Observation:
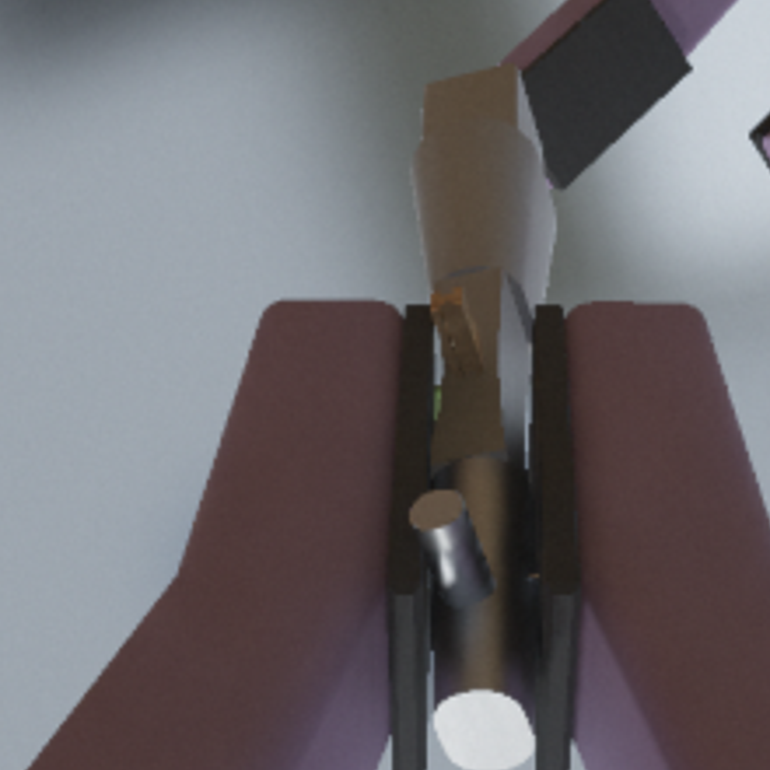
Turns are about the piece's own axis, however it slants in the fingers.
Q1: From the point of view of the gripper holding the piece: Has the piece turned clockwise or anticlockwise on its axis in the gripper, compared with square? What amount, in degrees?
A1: 16° anticlockwise
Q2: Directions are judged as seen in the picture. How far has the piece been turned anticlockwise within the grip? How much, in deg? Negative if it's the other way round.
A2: +16
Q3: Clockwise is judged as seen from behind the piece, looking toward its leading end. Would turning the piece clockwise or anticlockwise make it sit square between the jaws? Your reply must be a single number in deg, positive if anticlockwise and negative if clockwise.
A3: -16
